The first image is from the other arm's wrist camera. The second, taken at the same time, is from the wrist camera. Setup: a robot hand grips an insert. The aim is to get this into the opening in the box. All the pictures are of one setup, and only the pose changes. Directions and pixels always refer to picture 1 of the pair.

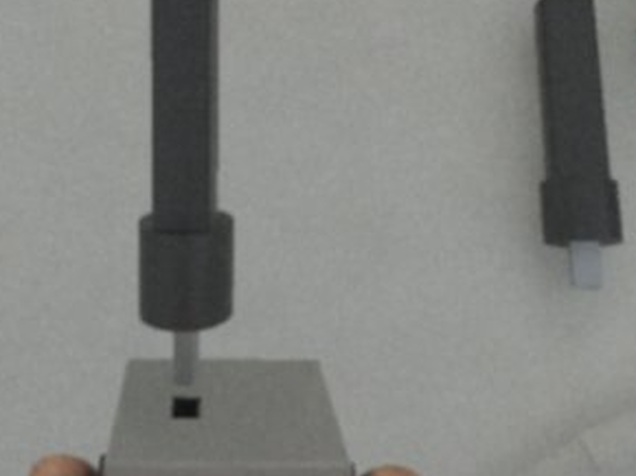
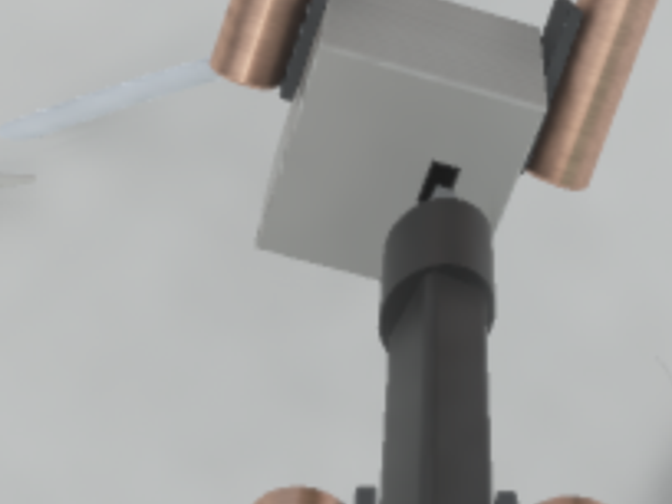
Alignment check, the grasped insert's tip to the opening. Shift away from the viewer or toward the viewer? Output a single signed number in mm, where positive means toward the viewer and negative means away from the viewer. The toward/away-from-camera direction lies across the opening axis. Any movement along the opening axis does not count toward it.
-0.1
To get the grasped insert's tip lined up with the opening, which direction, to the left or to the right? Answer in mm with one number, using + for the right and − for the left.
0.0
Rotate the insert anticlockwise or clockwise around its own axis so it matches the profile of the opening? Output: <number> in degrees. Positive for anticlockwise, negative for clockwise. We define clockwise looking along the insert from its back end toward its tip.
7
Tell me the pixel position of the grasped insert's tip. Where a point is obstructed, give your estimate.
(186, 377)
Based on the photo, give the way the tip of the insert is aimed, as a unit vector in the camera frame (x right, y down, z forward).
[-0.01, 0.99, 0.14]

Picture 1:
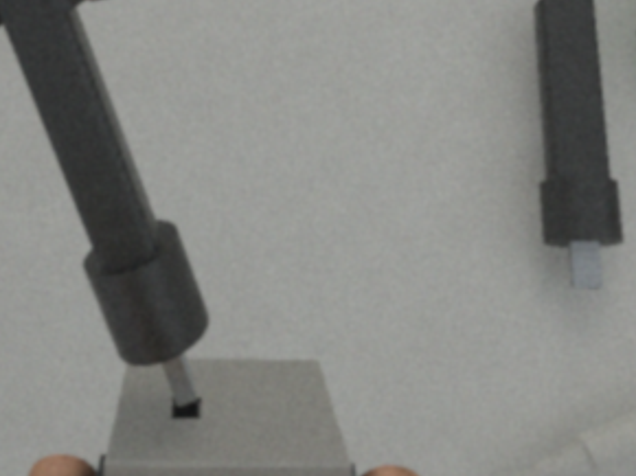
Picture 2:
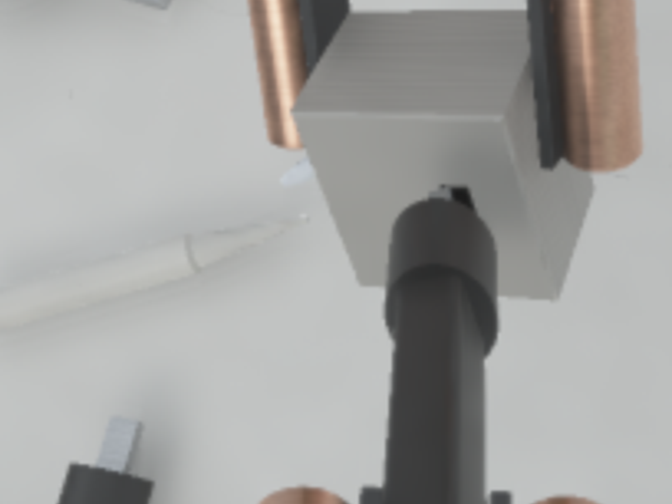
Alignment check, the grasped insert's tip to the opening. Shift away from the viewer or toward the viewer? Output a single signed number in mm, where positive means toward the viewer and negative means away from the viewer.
-3.5
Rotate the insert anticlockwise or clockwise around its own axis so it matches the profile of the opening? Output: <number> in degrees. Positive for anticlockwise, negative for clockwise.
-3
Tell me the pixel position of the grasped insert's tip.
(186, 392)
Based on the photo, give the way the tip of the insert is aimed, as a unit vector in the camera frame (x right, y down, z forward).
[0.31, 0.91, 0.26]

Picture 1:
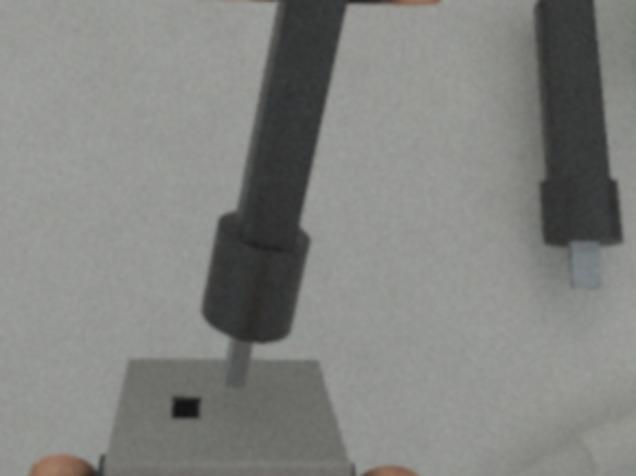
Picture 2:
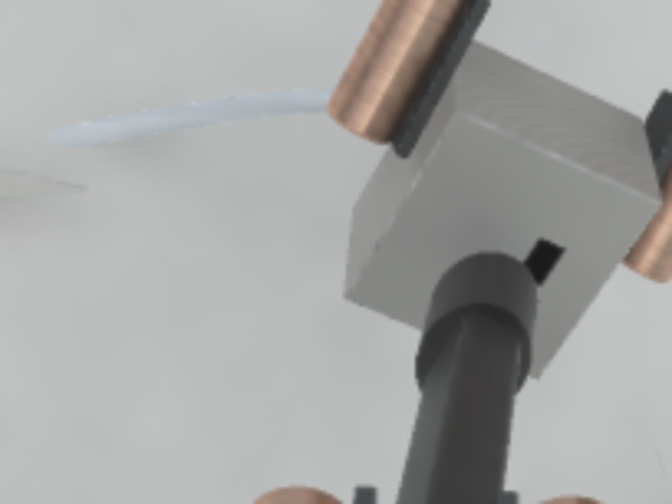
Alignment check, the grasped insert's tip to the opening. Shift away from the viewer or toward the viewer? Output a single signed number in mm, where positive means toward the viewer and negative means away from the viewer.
2.5
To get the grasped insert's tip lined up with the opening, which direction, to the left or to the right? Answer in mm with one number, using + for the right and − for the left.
-6.6
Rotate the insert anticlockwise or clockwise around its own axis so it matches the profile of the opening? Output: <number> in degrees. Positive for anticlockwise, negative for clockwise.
-1
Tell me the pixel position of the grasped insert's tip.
(233, 378)
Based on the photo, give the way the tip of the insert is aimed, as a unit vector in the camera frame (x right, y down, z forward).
[-0.19, 0.96, 0.21]

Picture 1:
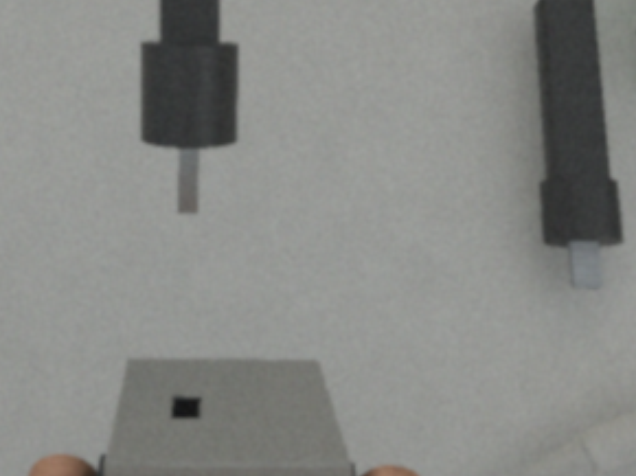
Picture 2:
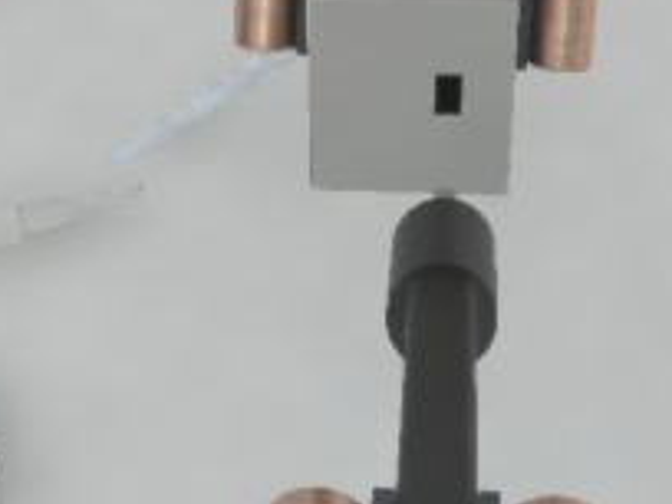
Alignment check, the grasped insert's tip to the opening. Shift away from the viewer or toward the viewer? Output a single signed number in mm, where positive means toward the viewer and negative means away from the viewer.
0.0
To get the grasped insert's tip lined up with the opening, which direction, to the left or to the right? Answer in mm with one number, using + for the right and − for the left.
0.0
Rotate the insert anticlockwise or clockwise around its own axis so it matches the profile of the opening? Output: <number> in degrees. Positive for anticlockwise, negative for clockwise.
0
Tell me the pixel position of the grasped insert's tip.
(188, 208)
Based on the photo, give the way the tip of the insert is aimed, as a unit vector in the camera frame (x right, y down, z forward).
[-0.02, 0.99, 0.14]

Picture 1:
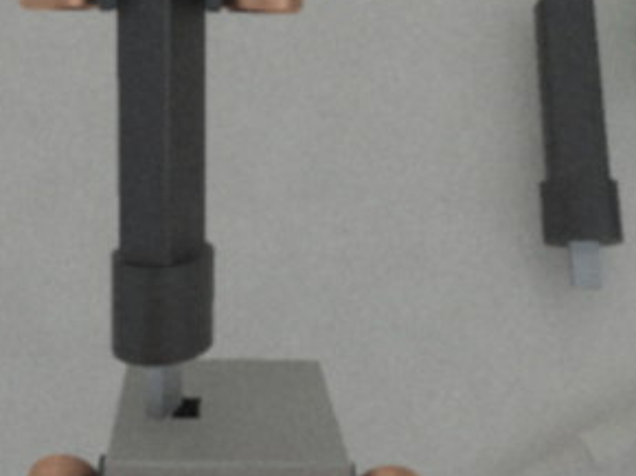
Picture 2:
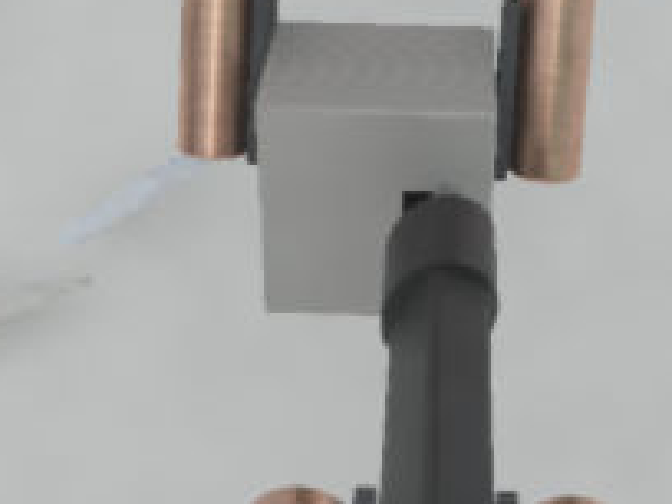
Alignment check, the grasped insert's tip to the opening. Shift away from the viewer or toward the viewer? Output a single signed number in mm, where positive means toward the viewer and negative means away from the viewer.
-2.6
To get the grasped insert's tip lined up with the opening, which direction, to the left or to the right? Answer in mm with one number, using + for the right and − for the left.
3.1
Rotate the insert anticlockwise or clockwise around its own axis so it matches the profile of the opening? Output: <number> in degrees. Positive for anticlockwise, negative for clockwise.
26
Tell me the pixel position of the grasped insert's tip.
(163, 410)
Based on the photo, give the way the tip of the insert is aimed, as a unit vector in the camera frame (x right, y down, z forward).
[-0.01, 0.99, 0.14]

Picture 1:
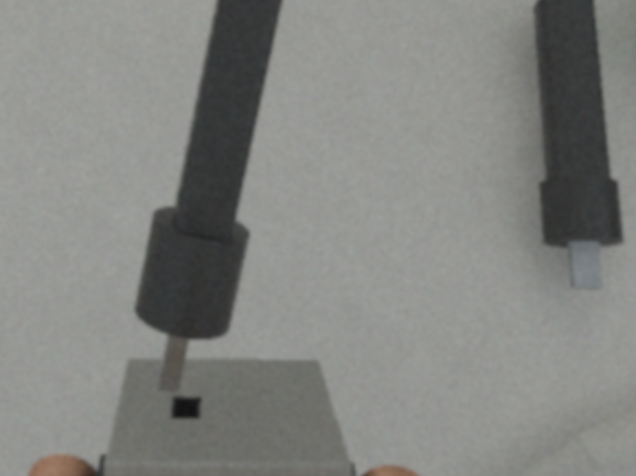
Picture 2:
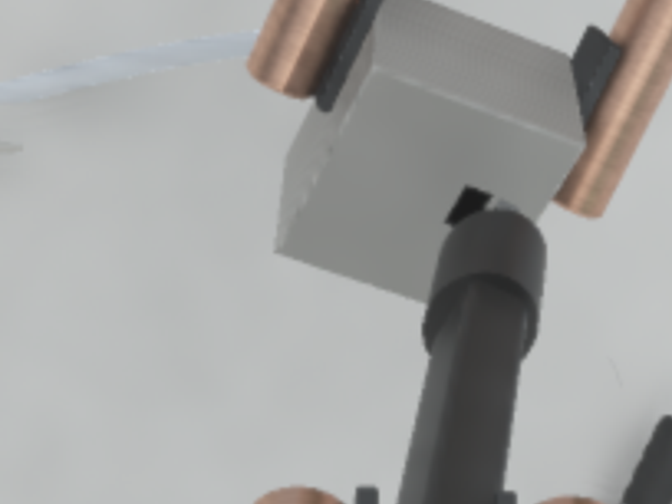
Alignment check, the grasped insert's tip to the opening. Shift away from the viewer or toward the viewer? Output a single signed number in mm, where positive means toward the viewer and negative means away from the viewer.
-4.1
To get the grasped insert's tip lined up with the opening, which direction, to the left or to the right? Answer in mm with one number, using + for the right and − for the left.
2.5
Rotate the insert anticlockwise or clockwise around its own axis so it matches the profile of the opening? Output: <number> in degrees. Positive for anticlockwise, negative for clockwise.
-1
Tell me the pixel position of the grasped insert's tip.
(168, 382)
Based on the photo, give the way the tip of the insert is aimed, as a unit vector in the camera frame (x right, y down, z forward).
[-0.20, 0.97, 0.13]
